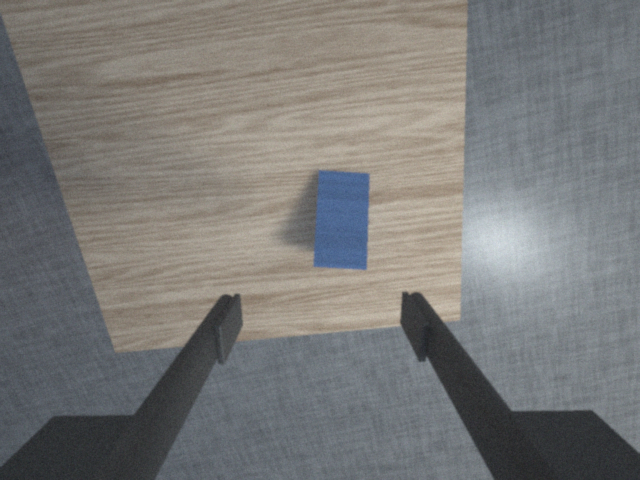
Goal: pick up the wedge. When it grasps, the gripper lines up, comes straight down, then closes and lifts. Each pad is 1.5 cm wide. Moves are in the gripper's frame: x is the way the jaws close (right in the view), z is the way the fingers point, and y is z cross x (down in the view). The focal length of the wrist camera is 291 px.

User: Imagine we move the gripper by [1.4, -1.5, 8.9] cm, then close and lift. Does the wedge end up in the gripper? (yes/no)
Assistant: yes
